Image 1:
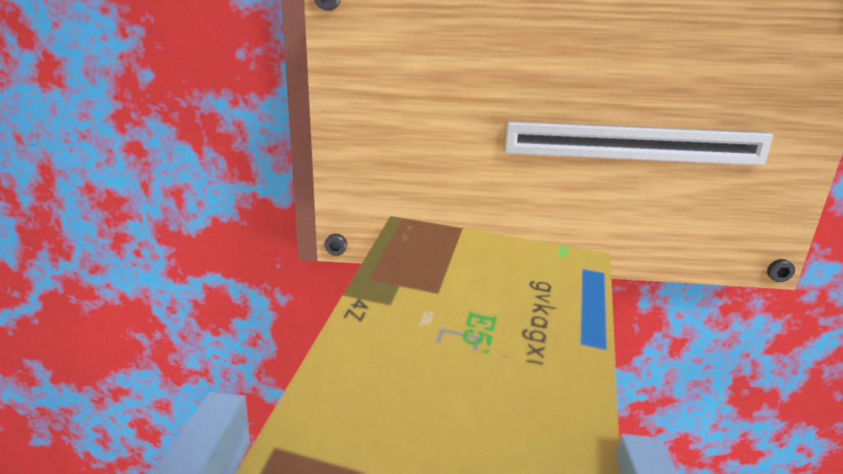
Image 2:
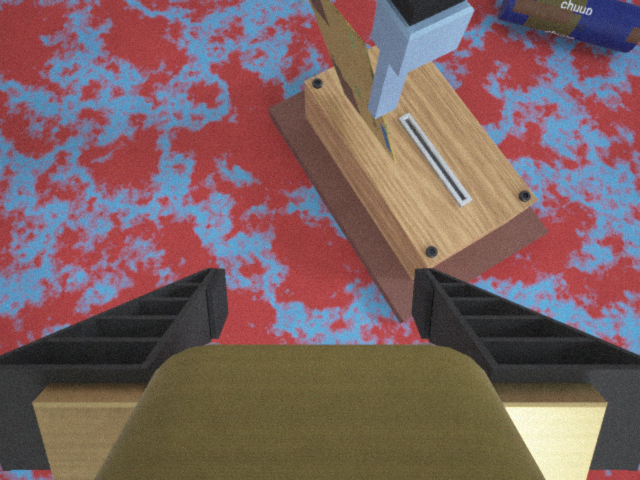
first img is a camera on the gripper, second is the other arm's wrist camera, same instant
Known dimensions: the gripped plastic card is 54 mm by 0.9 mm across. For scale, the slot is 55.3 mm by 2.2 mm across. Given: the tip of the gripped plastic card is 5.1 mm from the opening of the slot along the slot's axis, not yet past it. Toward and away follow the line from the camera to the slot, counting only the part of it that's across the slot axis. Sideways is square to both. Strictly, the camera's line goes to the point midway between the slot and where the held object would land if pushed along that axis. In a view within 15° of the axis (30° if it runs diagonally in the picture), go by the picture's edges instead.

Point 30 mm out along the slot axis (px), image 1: (689, 178)
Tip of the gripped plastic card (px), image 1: (495, 234)
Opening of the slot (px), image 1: (636, 144)
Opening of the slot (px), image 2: (434, 157)

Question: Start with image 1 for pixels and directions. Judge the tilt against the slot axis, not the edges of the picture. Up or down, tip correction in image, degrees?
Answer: Down 13°
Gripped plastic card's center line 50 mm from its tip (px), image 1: (450, 400)
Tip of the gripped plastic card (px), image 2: (369, 127)

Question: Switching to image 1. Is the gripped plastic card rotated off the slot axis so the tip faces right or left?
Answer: Right

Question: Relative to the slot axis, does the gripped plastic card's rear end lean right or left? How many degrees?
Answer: Left, 11°
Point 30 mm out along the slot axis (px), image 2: (451, 129)
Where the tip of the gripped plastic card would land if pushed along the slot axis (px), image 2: (368, 131)

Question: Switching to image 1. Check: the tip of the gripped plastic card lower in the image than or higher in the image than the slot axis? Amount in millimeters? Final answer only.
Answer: Lower, 22 mm

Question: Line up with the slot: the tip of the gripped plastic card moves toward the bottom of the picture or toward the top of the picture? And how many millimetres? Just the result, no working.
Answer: Up, 22 mm
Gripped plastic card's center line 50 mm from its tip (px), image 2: (349, 65)
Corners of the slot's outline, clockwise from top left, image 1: (518, 134), (758, 145), (756, 154), (517, 143)
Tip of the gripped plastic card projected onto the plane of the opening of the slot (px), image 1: (494, 227)
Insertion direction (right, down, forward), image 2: [-0.01, 0.27, 0.96]

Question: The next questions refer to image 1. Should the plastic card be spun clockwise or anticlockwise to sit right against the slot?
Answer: anticlockwise

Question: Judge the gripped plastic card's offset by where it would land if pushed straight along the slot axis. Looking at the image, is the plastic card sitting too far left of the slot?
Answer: Yes

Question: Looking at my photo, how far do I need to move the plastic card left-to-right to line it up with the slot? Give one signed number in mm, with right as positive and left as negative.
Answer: +32 mm

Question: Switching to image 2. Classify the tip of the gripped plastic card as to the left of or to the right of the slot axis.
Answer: Left

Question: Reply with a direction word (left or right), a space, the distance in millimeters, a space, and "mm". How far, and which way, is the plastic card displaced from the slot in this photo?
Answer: left 39 mm
